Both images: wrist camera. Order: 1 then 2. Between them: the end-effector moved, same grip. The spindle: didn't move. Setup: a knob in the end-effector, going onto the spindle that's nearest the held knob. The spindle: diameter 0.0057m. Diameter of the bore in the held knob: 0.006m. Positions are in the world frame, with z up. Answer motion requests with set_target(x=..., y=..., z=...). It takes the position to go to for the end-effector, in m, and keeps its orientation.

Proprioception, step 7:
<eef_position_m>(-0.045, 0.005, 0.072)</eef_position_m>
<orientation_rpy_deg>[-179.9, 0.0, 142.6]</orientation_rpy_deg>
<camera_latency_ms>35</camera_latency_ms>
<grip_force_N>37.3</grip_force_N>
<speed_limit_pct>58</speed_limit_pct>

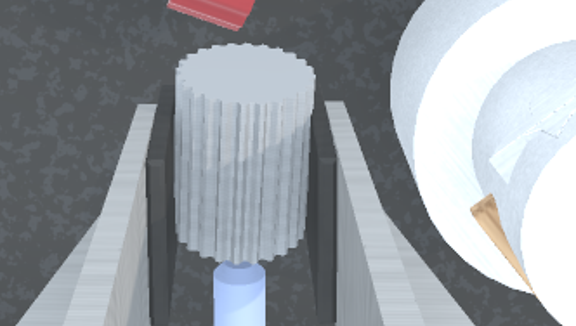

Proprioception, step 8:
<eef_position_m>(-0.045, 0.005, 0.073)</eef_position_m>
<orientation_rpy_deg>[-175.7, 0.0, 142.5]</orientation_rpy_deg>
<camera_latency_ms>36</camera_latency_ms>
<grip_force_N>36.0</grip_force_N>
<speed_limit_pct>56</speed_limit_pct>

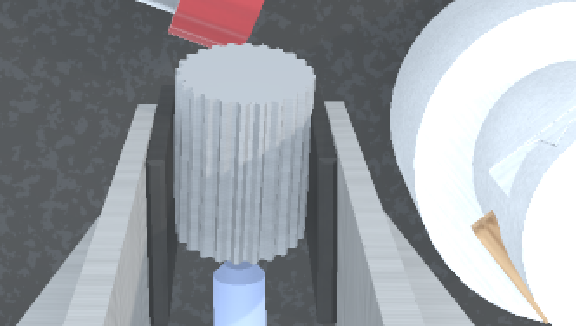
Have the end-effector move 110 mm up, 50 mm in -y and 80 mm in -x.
set_target(x=-0.125, y=-0.045, z=0.183)
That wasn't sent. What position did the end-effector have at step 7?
(-0.045, 0.005, 0.072)
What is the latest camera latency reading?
36 ms
